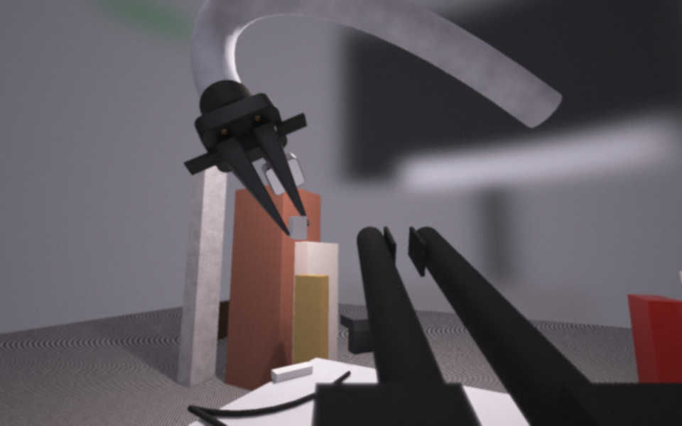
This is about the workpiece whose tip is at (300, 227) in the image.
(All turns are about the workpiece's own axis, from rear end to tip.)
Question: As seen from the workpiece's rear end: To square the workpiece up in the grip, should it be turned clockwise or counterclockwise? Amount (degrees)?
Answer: clockwise, 29°

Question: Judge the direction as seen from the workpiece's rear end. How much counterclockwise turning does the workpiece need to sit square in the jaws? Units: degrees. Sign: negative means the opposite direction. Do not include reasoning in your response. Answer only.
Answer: -29

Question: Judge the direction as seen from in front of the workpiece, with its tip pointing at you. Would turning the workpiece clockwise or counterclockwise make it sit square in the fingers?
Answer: counterclockwise

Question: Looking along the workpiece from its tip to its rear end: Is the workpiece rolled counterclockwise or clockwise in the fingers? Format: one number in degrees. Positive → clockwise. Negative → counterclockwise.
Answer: 29
